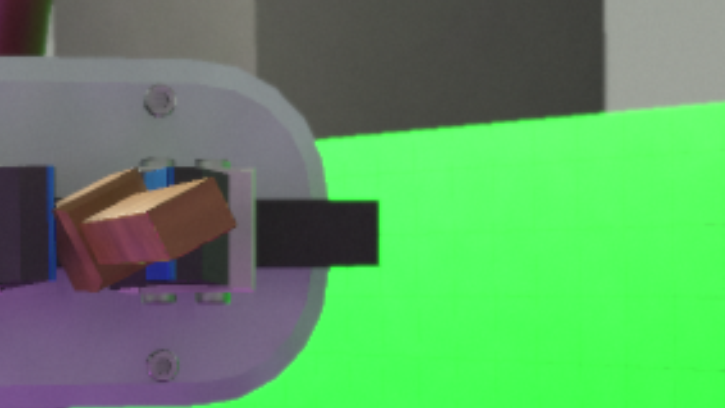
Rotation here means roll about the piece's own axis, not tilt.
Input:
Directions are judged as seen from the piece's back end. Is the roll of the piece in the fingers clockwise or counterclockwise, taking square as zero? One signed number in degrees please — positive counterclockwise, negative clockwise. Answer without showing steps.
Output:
-27
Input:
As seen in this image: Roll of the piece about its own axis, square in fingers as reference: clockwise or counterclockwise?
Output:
counterclockwise
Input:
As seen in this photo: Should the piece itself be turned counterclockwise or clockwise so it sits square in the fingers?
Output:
clockwise
